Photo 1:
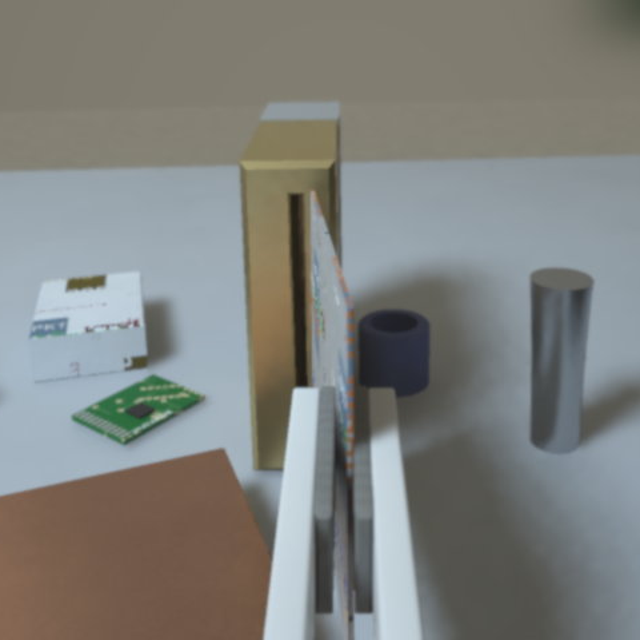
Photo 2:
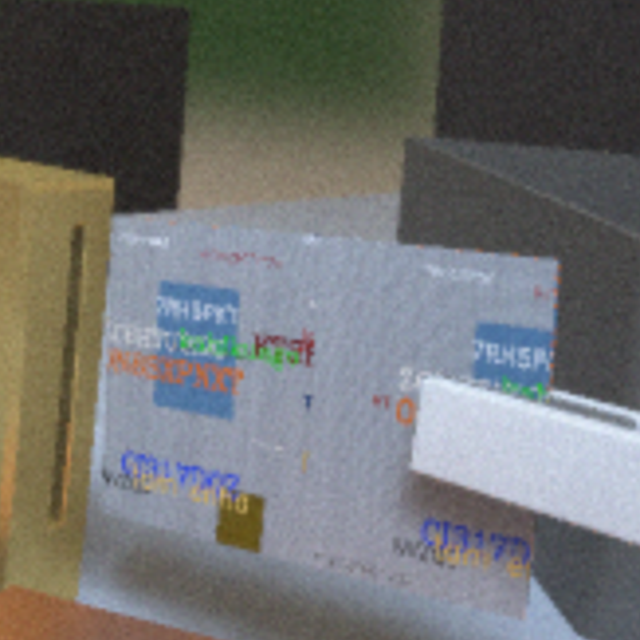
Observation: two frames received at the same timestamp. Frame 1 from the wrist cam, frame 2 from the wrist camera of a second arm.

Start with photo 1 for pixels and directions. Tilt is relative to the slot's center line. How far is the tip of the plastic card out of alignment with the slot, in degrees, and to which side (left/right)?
5 degrees, left
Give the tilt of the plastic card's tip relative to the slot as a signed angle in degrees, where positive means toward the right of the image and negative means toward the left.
-5°
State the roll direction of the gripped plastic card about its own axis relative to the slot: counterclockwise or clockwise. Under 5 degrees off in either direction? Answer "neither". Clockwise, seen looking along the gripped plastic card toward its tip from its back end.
neither
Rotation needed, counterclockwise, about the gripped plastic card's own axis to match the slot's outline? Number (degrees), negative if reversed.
1
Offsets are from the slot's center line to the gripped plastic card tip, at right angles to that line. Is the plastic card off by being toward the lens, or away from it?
Toward the lens, 3.9 mm.
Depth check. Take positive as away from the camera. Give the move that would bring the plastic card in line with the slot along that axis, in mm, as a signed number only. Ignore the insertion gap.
+3.9
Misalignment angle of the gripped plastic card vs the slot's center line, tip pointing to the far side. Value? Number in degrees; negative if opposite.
5
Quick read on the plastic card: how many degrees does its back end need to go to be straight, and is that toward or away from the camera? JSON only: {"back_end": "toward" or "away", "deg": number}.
{"back_end": "away", "deg": 5}
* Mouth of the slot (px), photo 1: (299, 305)
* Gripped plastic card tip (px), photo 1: (313, 301)
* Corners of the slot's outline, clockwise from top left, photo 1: (289, 195), (302, 195), (308, 409), (296, 409)
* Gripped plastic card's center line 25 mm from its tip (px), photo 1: (320, 338)
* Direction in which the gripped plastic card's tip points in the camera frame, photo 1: [-0.10, -0.14, 0.98]
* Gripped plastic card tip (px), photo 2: (107, 366)
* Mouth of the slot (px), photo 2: (69, 379)
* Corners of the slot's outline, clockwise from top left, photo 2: (74, 227), (87, 226), (62, 523), (50, 526)
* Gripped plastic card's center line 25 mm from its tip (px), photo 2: (219, 386)
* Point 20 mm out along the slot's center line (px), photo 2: (147, 406)
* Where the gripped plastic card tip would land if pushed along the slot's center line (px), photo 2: (85, 359)
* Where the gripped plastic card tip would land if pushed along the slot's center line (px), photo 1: (314, 292)
